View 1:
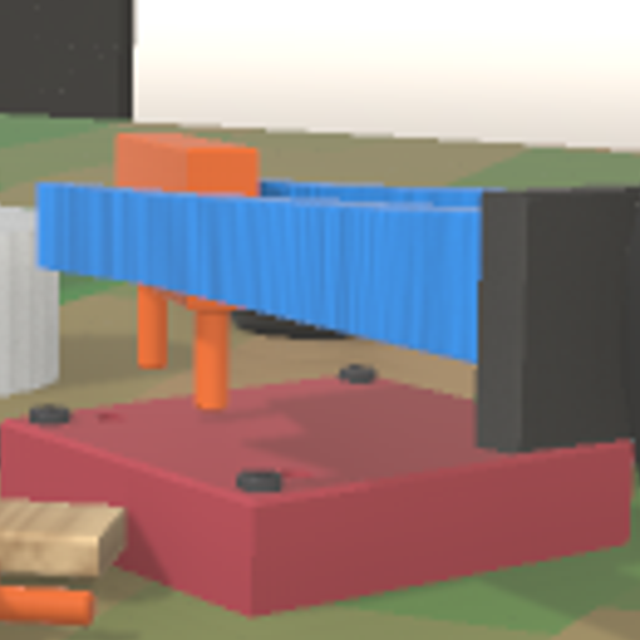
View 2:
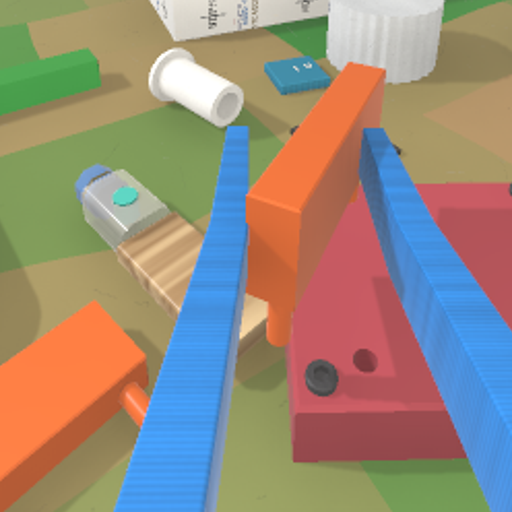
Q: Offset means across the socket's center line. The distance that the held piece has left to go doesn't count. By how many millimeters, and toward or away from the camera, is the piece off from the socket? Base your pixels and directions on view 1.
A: 9.2 mm toward the camera.

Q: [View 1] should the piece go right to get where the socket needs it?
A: yes

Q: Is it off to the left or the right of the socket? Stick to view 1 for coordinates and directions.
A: left

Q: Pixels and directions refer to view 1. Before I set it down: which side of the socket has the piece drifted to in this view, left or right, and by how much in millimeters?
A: Left, 2.8 millimeters

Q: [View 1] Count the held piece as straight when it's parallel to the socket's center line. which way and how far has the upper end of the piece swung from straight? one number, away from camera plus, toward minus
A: +4°

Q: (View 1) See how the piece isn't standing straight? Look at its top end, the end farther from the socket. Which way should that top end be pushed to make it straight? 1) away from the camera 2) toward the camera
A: 2
